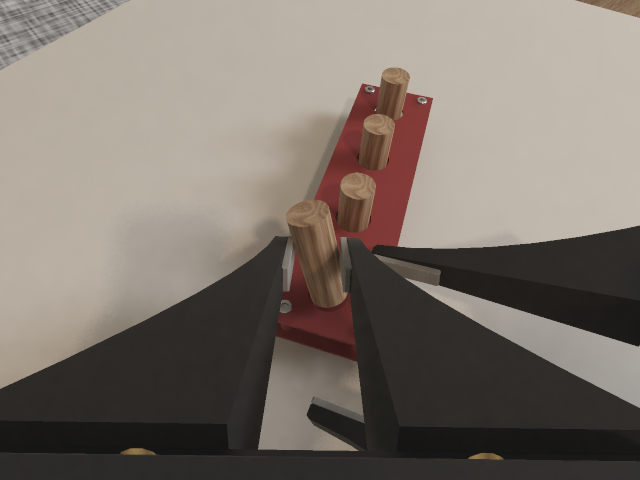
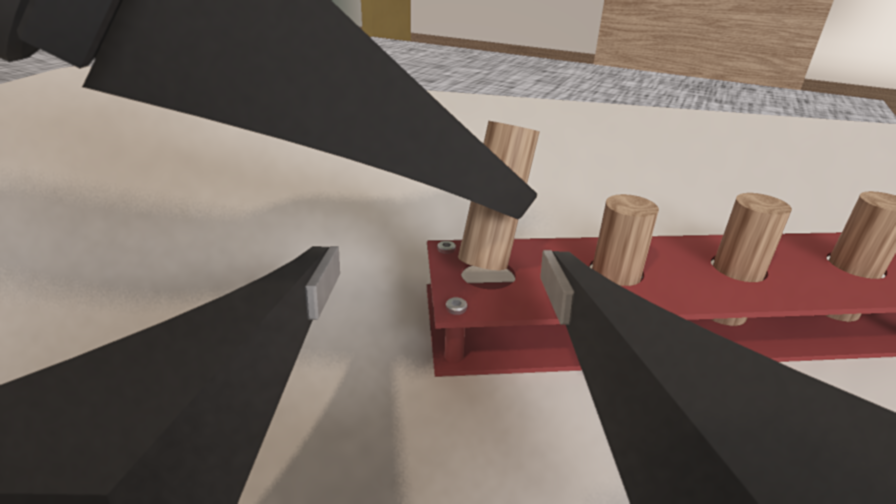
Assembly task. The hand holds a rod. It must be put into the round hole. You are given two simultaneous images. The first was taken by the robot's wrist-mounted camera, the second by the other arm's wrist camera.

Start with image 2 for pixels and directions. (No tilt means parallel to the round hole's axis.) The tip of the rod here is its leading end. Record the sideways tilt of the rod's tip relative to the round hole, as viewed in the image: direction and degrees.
Left, 8°
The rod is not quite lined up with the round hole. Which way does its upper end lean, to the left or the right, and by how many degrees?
To the right, 8°
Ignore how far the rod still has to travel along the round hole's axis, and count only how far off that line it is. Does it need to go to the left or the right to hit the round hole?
right
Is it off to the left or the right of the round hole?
left
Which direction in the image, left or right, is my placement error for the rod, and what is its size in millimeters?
Left, 1.8 mm
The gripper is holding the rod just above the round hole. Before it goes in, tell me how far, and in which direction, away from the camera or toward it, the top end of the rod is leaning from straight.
19 degrees, away from the camera
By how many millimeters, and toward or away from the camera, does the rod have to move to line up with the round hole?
1.0 mm away from the camera.
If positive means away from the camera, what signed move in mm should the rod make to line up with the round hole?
+1.0 mm
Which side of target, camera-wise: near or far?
Near.
